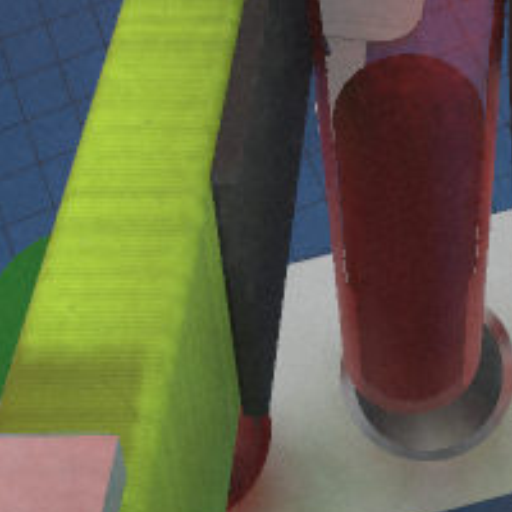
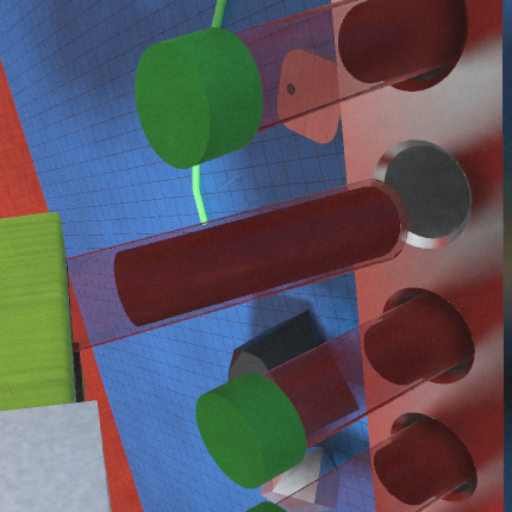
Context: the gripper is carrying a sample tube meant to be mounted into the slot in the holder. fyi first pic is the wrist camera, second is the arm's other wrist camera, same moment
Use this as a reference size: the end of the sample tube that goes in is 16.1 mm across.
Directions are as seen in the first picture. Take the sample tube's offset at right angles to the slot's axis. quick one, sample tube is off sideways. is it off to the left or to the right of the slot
to the left
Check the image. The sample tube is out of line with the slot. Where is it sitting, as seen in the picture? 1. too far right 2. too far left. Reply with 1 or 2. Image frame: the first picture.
2
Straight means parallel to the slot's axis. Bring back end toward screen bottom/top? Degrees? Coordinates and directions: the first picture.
Toward screen bottom, 10°
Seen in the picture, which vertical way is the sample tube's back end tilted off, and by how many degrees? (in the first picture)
Up, 10°
